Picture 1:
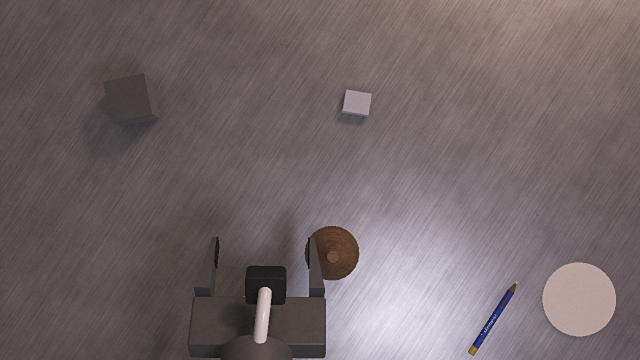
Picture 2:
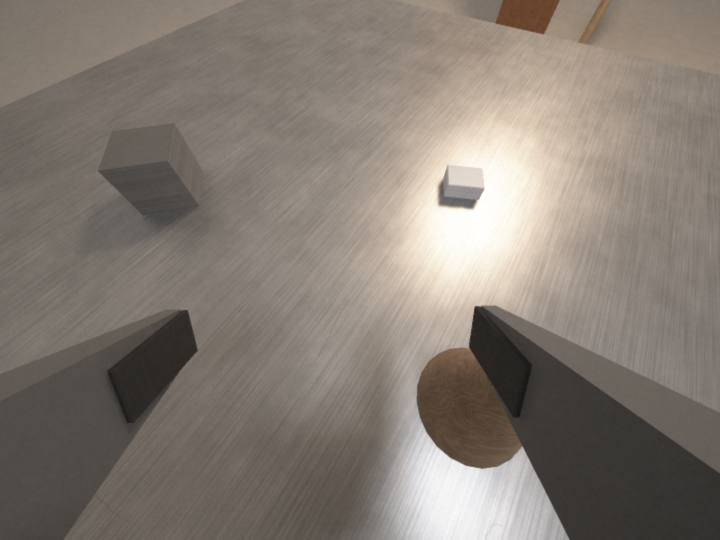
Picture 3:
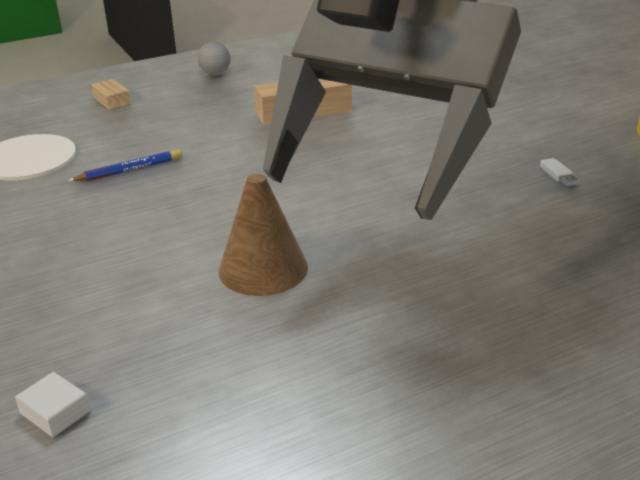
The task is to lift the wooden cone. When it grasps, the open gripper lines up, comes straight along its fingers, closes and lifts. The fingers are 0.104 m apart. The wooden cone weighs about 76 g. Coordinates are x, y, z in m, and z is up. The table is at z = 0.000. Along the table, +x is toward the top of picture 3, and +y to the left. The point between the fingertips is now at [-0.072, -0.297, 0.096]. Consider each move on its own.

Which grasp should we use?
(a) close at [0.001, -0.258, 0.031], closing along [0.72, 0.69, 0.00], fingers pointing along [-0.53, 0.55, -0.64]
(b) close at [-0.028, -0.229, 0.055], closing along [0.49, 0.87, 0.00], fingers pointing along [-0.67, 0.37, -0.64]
(b)

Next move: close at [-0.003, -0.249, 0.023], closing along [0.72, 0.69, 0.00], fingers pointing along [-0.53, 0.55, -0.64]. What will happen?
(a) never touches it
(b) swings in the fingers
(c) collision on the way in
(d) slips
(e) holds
d

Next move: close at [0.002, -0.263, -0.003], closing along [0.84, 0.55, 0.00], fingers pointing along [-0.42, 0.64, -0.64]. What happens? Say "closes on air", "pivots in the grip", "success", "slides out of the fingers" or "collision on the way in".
collision on the way in

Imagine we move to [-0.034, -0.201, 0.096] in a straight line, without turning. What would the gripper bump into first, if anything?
Nothing

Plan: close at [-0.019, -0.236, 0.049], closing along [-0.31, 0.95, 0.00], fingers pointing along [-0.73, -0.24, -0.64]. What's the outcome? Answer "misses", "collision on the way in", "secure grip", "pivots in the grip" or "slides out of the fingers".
secure grip
